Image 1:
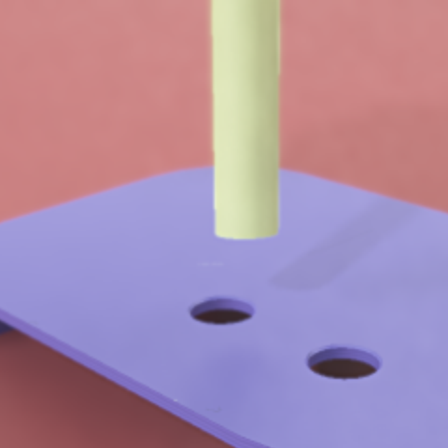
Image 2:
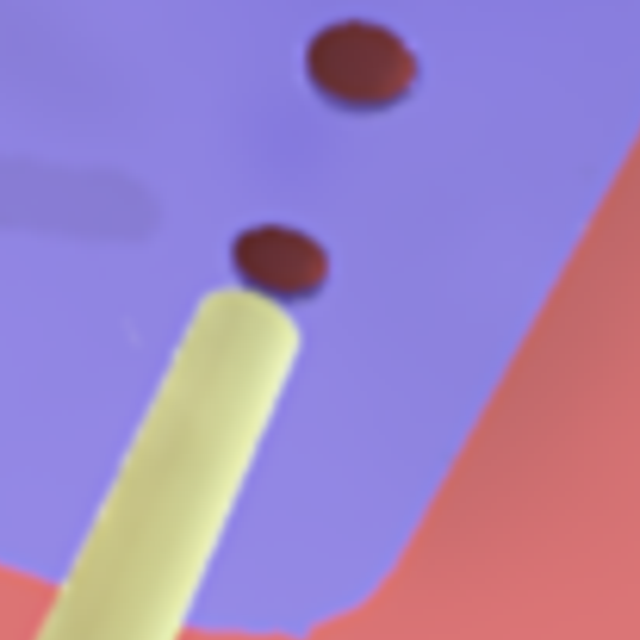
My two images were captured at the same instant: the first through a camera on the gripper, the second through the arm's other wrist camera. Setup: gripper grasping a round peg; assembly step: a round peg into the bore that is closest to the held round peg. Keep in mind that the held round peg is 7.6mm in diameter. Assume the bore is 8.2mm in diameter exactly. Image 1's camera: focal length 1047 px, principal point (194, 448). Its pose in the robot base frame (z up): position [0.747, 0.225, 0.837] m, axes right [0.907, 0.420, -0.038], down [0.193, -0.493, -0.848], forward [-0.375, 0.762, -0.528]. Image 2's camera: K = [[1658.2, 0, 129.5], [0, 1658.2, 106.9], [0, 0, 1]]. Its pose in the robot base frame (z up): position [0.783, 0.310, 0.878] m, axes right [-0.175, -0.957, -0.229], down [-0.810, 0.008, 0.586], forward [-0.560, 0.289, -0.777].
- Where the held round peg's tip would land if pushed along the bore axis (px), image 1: (247, 313)
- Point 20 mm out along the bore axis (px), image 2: (232, 457)
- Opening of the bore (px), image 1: (222, 309)
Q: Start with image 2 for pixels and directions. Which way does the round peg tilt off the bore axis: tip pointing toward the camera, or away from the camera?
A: Toward
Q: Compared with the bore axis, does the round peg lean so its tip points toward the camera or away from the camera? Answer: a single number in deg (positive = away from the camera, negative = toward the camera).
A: -6.4
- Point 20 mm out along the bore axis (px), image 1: (218, 152)
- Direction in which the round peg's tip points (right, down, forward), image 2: [0.37, -0.63, 0.68]
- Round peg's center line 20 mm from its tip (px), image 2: (146, 550)
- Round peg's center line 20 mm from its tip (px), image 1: (246, 55)
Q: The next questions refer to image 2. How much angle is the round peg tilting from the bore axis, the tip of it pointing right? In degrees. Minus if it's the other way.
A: +8.0
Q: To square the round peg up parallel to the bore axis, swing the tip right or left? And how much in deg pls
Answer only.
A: Left, 8.0°
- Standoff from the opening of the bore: 0.0106 m
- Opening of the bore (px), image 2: (278, 266)
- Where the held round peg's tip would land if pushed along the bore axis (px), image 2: (271, 233)
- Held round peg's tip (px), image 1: (247, 232)
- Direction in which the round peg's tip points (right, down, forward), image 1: [0.02, 0.93, 0.37]
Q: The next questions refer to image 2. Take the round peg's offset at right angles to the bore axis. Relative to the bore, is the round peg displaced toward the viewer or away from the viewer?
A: Toward the viewer
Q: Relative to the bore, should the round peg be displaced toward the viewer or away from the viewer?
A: Away from the viewer
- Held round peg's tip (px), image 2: (247, 326)
